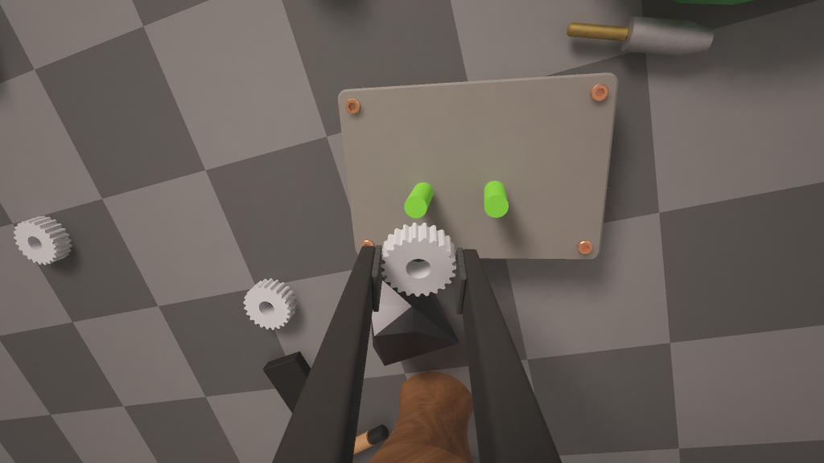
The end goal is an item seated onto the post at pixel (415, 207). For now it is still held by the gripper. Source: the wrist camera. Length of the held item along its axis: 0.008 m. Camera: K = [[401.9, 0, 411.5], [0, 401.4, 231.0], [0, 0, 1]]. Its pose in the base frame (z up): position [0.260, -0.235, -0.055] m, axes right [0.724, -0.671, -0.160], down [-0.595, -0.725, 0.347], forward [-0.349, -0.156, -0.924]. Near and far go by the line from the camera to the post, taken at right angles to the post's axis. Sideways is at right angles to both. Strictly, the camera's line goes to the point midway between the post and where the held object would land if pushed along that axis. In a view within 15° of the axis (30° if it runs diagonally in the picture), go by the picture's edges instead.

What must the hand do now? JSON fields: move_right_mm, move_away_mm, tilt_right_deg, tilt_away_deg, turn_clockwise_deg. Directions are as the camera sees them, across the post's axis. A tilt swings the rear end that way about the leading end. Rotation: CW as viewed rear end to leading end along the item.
{"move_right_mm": -6.4, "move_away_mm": -11.7, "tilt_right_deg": -13, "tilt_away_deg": -10, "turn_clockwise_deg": 0}
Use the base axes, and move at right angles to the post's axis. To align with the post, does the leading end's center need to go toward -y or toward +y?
+y
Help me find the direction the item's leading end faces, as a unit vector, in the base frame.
[0.06, 0.27, -0.96]
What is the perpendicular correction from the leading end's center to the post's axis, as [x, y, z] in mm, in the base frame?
[7.8, 10.8, 0.0]
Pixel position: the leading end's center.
[418, 252]
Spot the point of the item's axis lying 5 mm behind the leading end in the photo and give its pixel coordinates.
[418, 262]
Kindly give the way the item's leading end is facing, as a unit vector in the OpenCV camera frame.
[0.02, -0.57, 0.82]
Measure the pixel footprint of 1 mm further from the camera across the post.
3.1
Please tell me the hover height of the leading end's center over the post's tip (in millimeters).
4.3 mm
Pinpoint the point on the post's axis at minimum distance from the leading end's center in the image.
[413, 211]
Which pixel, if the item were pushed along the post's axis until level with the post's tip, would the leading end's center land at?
[420, 247]
